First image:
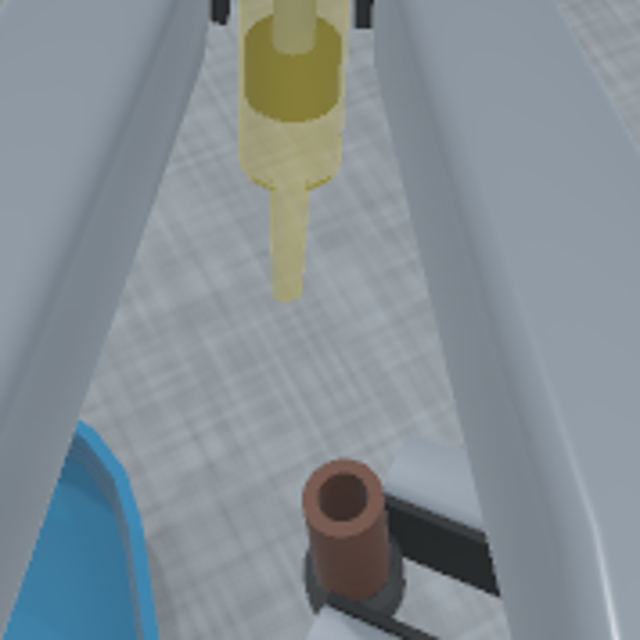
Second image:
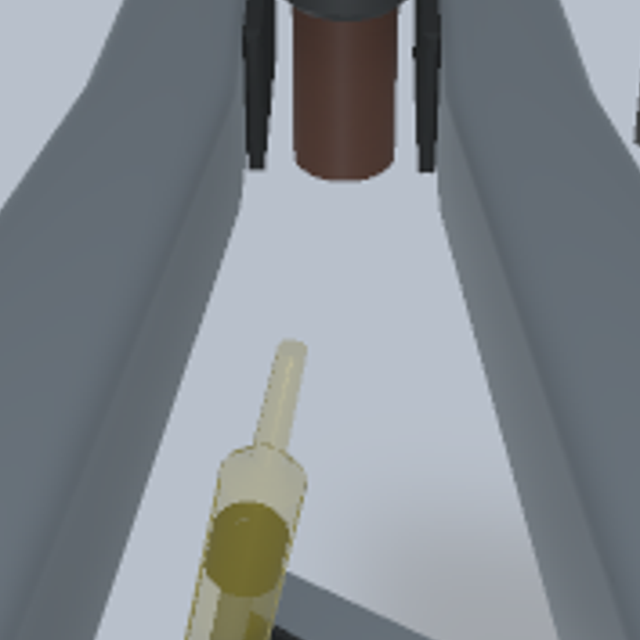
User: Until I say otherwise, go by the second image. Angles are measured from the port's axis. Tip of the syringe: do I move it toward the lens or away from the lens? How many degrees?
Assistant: Toward the lens, 2°

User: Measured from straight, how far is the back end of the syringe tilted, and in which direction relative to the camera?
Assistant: 2°, toward the camera

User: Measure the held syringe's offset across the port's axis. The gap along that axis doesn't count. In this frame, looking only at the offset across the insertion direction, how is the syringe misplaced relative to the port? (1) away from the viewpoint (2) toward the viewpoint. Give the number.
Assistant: 1

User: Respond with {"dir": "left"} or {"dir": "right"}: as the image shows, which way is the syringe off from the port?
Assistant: {"dir": "left"}

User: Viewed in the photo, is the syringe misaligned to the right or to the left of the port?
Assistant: Left

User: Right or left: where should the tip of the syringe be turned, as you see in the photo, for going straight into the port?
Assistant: left

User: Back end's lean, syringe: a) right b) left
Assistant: b
